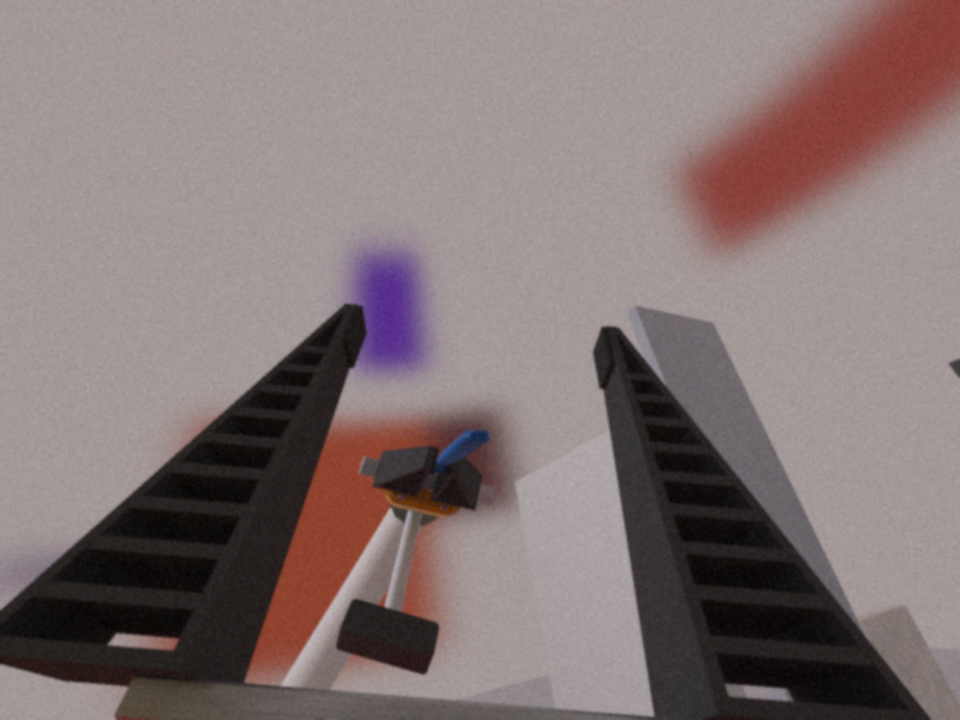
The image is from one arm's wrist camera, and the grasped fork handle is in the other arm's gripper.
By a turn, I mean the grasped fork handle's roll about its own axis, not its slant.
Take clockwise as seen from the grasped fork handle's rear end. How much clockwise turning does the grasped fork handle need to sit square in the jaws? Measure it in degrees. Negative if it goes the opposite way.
-18
